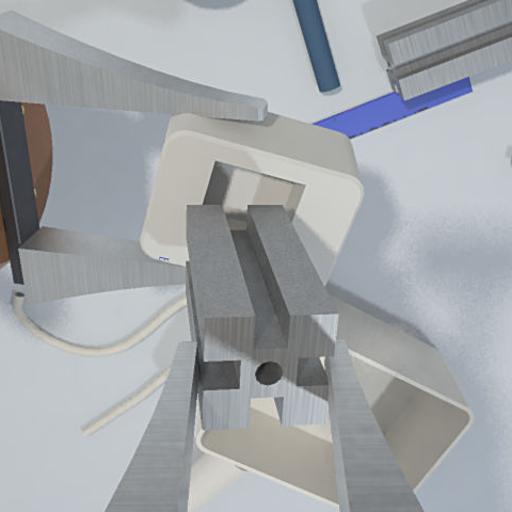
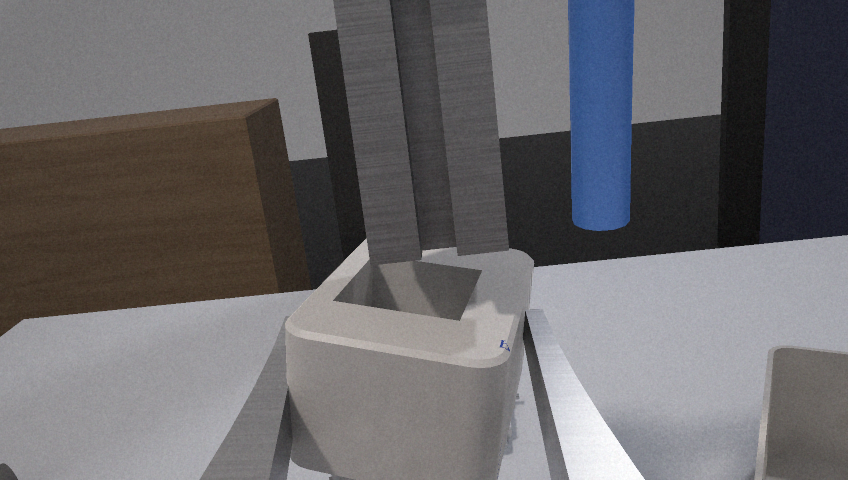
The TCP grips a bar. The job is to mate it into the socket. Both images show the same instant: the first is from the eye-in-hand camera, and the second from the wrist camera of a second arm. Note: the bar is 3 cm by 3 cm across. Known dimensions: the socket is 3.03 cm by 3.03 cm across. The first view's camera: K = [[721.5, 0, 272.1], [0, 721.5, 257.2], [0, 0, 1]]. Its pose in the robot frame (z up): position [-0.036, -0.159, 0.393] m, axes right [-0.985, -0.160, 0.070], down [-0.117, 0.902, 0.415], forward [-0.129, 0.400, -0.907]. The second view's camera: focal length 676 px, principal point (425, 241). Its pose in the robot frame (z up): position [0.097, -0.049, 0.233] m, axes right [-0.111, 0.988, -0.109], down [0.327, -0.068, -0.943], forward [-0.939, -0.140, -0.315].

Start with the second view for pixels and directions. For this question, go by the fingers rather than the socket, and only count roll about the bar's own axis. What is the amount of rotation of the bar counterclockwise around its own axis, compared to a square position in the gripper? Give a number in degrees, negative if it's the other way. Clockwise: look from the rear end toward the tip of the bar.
-4
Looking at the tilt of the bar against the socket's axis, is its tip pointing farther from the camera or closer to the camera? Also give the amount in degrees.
Closer, 8°
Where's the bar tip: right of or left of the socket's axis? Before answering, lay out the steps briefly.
Tip at (439, 242), socket at (412, 284)
Gap along the axis ≈ 13.3 mm
Pushed straight in, it lands at (436, 293)
Its miss has a component of 24.7 px right
Scale that way ≈ 4.06 px/mm
Offset = 24.7 / 4.06 = 6.1 mm
Answer: Right
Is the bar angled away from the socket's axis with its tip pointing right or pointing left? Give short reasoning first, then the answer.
Tip at (439, 242)
50 mm back along its center line: (414, 22)
If it were straight, that would be at (452, 20)
The difference has a component of 38.8 px left
At about 4.65 px/mm, that's 38.8 / 4.65 = 8.3 mm
Its rear end leans asin(8.3 / 50) = 10° that way, so its tip points right
Answer: Right
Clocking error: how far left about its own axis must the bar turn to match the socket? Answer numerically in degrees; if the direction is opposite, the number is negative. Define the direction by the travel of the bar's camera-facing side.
13
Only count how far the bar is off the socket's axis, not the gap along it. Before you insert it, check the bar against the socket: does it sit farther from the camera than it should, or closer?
Closer
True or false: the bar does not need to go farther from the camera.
False
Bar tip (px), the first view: (233, 249)
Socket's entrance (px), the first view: (247, 212)
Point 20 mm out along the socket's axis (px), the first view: (247, 244)
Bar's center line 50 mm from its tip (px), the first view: (255, 326)
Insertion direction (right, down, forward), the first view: [-0.02, -0.55, 0.83]
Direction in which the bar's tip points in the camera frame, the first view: [-0.16, -0.41, 0.90]
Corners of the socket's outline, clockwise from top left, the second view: (373, 254), (482, 270), (459, 320), (332, 300)
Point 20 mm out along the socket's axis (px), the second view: (415, 208)
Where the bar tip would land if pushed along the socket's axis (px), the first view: (234, 227)
